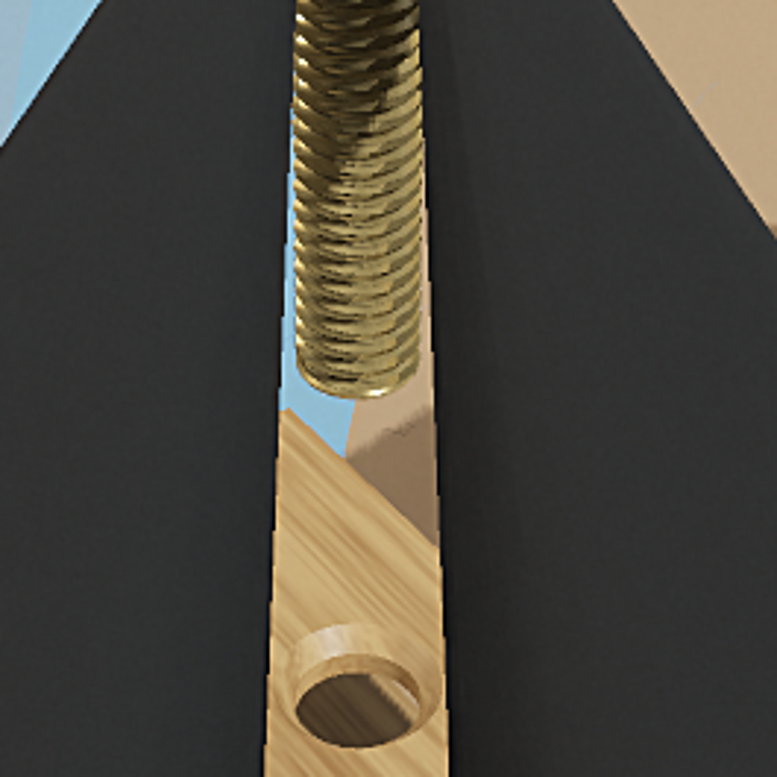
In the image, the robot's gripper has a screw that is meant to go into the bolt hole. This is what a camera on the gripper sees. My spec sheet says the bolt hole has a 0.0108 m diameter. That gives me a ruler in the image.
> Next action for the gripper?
It's lined up and straight, so slide it straight in.
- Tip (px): (357, 363)
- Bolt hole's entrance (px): (357, 684)
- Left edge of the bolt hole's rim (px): (292, 684)
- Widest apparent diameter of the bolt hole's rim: 129 px
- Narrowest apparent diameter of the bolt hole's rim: 94 px
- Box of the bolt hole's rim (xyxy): [293, 638, 422, 732]
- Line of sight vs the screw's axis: 53°
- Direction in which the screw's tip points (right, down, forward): [0.00, 0.90, 0.43]
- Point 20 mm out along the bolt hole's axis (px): (357, 492)
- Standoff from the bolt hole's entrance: 0.0324 m
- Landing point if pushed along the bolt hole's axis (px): (357, 682)
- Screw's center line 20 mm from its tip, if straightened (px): (357, 143)
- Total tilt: 1°
